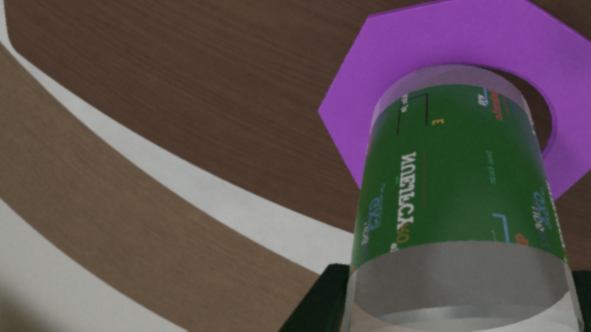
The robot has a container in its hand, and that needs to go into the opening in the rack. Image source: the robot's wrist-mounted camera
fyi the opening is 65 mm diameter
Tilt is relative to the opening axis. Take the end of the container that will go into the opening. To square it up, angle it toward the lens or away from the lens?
Away from the lens

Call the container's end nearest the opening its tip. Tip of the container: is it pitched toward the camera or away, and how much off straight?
Toward, 2°

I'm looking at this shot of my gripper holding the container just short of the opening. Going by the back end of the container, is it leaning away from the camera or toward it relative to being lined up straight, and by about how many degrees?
Away from the camera, 2°

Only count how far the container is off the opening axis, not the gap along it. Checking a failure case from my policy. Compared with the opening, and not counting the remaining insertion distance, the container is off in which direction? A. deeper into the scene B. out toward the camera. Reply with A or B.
B

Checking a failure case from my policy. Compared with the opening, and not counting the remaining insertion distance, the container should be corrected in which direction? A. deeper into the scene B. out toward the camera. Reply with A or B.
A

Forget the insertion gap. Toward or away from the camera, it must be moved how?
Away from the camera

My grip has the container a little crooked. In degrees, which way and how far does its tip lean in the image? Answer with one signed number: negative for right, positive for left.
3°

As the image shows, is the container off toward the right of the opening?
No

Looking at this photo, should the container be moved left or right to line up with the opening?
It should be moved right.

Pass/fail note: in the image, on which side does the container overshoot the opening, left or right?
Left
